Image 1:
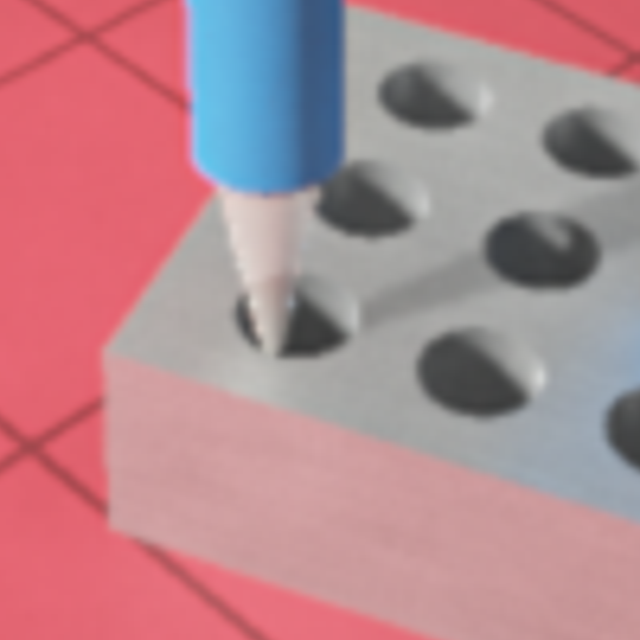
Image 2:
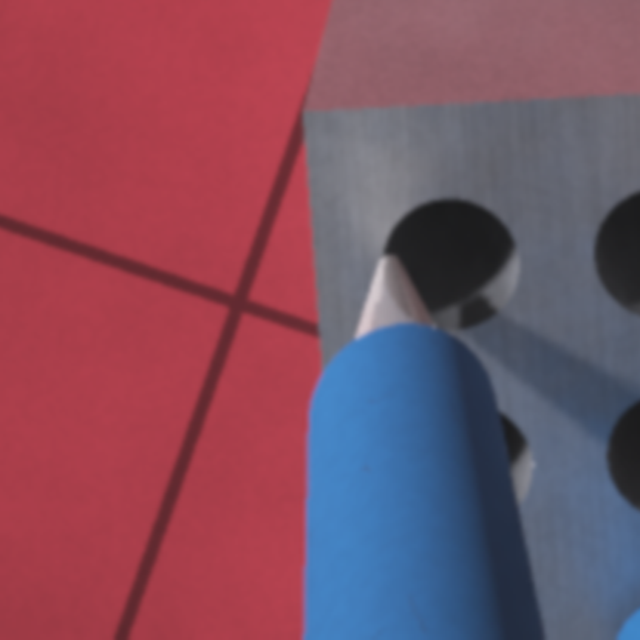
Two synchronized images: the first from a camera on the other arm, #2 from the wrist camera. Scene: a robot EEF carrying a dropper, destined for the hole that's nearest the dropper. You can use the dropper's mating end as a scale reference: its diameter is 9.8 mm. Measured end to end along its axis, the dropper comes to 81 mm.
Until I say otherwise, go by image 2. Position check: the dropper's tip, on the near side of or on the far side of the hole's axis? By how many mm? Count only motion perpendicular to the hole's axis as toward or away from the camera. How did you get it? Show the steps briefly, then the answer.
Image 2: leading end at (389,266), hole at (450,264)
Image 1: leading end at (272,347), hole at (297,315)
Let g be the gap along the axis, d the offset away from image 2's camera, and s the offset to the right in image 2
s ≈ -5.3 mm
In image 2 it looks 0.4 mm out along the axis: 0.53 g + 0.85 d + 0.03 s = 0.4
In image 1 it looks -3.2 mm out along the axis: 0.72 g - 0.34 d + 0.61 s = -3.2
Solving: g = 0.3 mm, d = 0.5 mm
Answer: 0.5 mm to the far side
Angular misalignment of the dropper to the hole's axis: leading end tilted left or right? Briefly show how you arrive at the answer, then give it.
Leading end at (389,266)
30 mm back along its center line: (410,498)
If it were straight, that would be at (360,543)
The difference has a component of 47.2 px right
At about 15.29 px/mm, that's 47.2 / 15.29 = 3.1 mm
Its back end leans asin(3.1 / 30) = 6° that way, so its leading end points left
Answer: left
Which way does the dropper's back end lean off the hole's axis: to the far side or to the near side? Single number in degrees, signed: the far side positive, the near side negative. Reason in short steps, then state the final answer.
If it were straight, the dropper would be seen about 32° from end-on
It's seen about 27° from end-on
Its back end leans 32 - 27 = 5° to the near side, so its leading end points to the far side
Answer: -5
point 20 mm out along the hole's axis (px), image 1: (303,155)
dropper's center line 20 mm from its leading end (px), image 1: (269,168)
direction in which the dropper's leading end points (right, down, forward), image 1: [-0.03, 0.84, 0.54]
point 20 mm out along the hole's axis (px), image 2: (445,429)
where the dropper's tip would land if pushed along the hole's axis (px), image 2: (389,264)
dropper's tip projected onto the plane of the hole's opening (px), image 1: (272,349)
